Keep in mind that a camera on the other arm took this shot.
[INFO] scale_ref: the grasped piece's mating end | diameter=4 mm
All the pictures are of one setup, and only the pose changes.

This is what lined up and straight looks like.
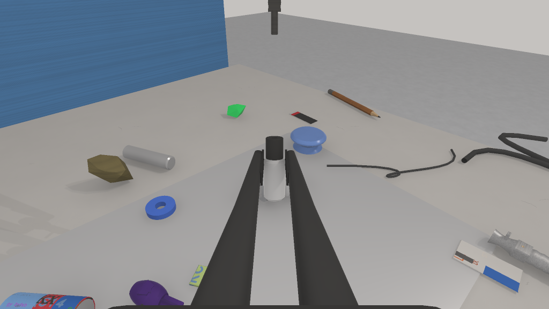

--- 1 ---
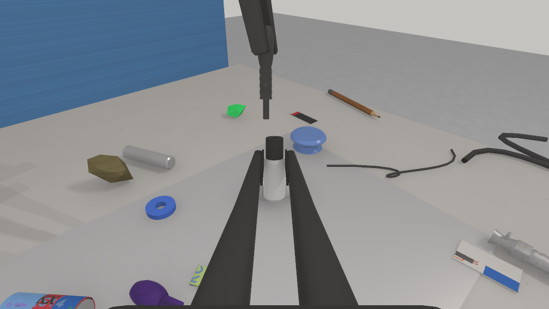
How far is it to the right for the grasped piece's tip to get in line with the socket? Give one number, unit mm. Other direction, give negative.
5.4
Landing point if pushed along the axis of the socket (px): [266, 136]
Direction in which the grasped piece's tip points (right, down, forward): [0.00, 0.96, 0.27]
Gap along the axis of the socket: 11.9 mm

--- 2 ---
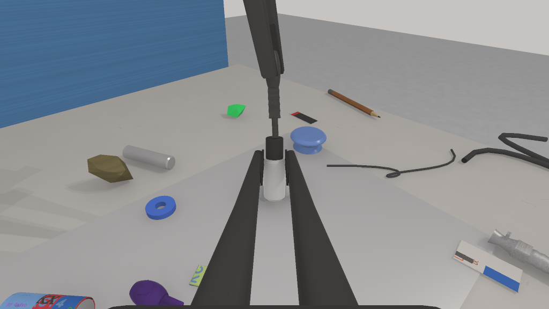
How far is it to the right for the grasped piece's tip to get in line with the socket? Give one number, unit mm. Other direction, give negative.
-0.7
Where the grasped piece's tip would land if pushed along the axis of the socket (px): [275, 138]
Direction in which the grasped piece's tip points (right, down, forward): [0.04, 1.00, -0.04]
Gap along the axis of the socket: 0.7 mm

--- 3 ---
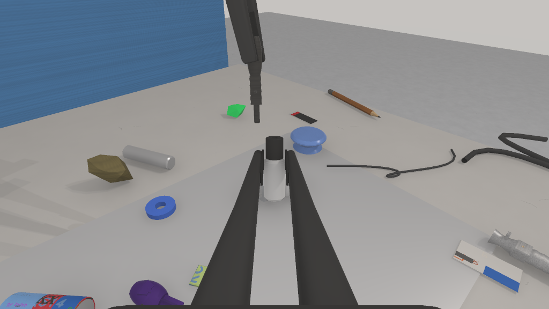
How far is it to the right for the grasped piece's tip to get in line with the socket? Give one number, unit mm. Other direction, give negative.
11.7
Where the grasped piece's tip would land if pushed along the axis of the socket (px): [257, 133]
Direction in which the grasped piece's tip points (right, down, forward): [0.02, 0.94, 0.34]
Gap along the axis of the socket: 7.5 mm

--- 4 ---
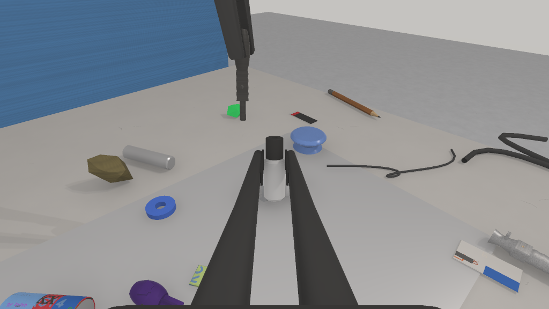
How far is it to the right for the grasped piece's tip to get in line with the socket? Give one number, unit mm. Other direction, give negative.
20.7
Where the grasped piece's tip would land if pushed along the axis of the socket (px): [243, 135]
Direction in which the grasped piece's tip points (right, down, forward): [-0.01, 0.97, 0.25]
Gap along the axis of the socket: 10.6 mm
